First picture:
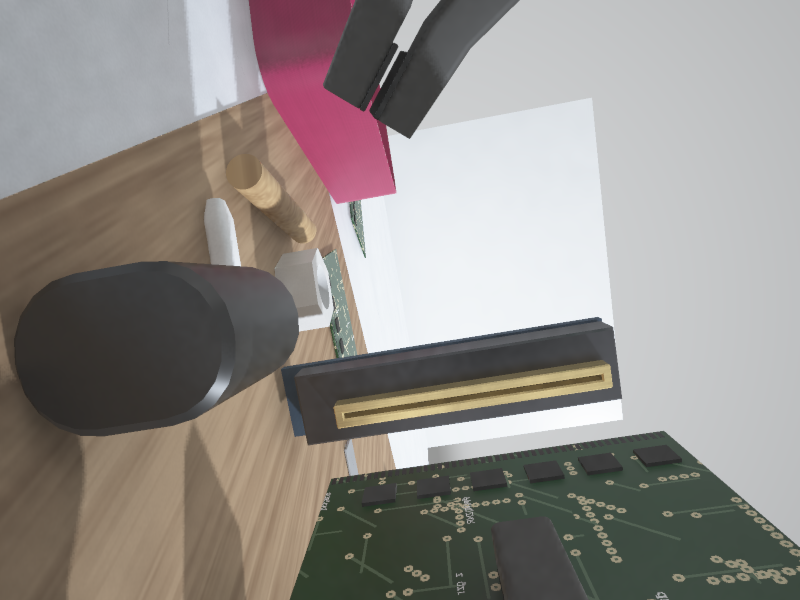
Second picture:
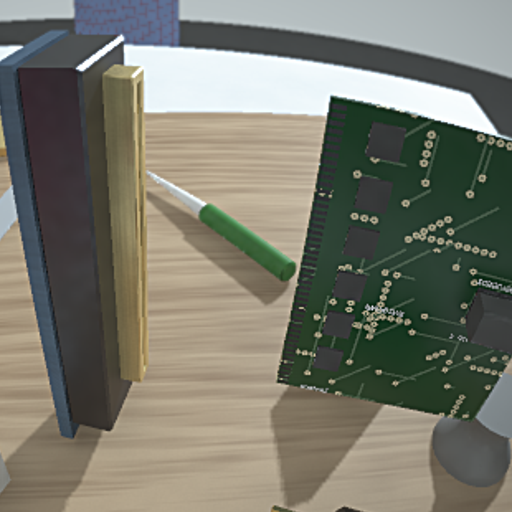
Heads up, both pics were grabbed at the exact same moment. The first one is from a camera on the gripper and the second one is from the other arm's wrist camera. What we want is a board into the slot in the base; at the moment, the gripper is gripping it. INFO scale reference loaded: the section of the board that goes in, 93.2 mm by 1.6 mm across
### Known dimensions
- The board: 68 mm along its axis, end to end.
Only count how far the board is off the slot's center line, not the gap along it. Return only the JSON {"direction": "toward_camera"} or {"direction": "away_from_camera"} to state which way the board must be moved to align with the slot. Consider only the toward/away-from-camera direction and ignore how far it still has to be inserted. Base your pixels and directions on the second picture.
{"direction": "toward_camera"}
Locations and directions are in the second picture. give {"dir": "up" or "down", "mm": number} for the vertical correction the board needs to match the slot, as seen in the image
{"dir": "down", "mm": 4.3}
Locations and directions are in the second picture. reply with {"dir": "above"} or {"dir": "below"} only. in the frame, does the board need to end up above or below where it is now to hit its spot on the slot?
{"dir": "below"}
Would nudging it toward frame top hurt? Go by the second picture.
Yes
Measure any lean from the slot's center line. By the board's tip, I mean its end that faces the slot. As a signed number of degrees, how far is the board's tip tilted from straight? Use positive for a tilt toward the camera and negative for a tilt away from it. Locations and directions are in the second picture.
+2°
